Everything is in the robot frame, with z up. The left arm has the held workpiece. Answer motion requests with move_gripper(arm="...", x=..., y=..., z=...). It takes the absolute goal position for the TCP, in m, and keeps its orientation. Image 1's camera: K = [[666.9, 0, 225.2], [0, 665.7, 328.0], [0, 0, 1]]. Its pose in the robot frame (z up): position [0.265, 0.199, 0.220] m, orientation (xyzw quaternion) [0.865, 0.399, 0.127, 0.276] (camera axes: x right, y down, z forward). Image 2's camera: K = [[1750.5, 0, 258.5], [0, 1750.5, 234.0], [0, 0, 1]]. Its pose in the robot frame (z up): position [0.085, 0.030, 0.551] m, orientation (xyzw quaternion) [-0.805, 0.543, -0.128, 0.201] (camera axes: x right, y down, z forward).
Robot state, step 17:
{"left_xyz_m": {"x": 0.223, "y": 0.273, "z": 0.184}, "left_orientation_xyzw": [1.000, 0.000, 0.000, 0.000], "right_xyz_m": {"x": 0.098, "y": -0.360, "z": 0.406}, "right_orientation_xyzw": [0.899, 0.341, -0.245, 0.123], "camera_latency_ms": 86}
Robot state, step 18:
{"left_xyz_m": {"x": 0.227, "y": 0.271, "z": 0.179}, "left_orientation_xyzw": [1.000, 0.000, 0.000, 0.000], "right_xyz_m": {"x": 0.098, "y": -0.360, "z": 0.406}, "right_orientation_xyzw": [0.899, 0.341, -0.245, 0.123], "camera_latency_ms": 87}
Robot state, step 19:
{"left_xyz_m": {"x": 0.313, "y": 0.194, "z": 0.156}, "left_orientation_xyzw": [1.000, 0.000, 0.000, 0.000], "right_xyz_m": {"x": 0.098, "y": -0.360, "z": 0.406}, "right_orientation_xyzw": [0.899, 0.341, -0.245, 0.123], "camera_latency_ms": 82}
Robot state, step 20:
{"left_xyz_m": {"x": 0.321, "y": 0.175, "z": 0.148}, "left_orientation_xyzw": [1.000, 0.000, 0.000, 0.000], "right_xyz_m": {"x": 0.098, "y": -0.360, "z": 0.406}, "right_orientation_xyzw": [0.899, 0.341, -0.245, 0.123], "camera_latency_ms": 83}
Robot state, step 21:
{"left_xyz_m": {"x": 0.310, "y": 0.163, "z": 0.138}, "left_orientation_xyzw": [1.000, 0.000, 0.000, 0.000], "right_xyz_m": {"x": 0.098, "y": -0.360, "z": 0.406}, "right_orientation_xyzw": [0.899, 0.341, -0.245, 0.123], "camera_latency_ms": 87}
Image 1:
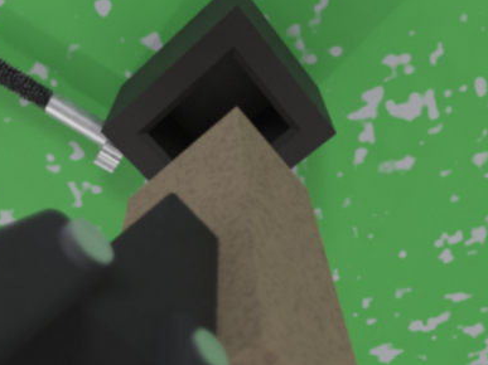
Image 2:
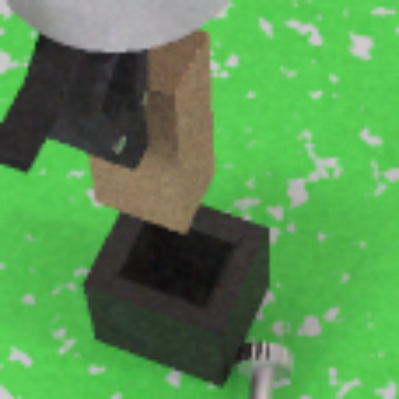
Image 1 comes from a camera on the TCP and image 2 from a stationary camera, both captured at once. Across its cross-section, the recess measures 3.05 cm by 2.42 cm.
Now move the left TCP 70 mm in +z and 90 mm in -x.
move_gripper(arm="left", x=0.220, y=0.163, z=0.208)
